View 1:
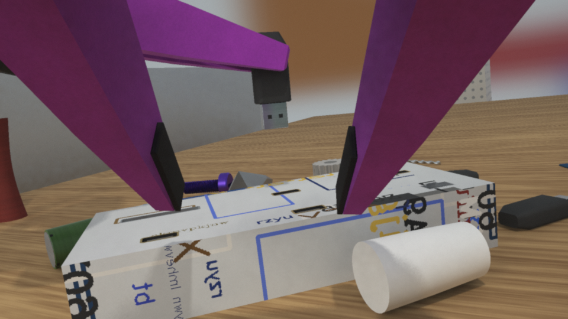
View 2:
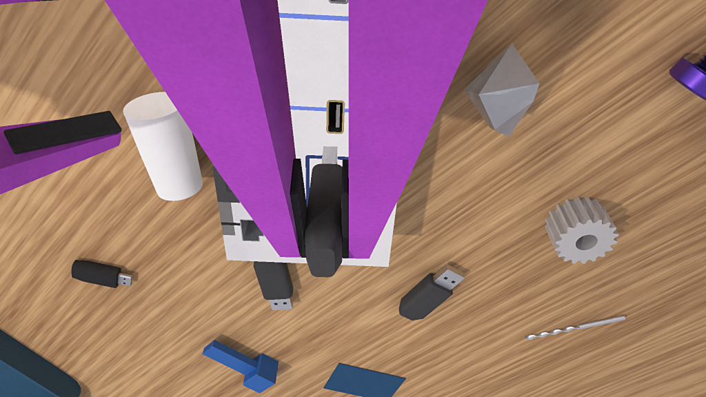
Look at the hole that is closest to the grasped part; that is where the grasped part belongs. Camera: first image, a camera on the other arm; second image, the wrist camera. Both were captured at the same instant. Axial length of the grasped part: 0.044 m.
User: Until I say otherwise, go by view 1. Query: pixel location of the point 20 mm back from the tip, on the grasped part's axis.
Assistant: (271, 85)

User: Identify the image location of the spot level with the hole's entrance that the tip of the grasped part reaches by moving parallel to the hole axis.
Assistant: (283, 193)

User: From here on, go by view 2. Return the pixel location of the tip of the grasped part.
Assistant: (330, 161)

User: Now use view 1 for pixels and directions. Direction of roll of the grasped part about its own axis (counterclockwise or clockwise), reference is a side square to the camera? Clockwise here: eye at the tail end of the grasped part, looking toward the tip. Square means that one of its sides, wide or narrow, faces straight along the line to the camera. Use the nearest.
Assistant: counterclockwise

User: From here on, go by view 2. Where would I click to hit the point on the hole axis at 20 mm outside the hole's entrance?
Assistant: (333, 146)

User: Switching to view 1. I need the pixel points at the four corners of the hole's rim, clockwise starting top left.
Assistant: (272, 193), (296, 189), (299, 191), (274, 195)

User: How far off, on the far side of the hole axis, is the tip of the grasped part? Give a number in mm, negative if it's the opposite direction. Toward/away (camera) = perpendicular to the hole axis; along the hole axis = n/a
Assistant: -1

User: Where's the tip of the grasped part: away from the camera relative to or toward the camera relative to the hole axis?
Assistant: toward

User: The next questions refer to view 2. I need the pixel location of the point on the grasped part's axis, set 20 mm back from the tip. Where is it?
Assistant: (327, 202)

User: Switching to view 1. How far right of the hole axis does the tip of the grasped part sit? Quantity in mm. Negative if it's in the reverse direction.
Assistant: -1

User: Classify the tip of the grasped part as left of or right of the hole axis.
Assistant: left

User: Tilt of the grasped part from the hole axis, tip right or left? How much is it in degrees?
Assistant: 1.9° left

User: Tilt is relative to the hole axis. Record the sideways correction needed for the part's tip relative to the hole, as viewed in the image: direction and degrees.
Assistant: Right, 1.9°

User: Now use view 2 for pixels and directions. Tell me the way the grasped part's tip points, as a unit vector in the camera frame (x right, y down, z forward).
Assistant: [0.01, -0.65, 0.76]

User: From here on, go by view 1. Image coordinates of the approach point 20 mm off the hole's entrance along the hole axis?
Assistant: (281, 151)

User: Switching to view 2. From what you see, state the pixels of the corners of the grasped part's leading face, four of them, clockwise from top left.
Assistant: (323, 145), (337, 146), (337, 176), (324, 176)

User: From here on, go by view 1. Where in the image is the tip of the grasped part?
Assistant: (275, 128)

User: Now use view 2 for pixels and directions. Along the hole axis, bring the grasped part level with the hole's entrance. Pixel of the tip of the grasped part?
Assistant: (334, 113)

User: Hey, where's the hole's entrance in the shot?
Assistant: (335, 117)

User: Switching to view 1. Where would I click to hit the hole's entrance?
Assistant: (285, 192)

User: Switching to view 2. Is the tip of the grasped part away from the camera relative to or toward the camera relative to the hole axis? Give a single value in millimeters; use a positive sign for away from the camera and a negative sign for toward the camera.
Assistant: -1

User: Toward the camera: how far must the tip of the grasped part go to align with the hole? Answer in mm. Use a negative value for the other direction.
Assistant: -1

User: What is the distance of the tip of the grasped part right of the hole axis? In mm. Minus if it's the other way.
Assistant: 0

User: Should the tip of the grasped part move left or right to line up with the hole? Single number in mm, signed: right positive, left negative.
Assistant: 0
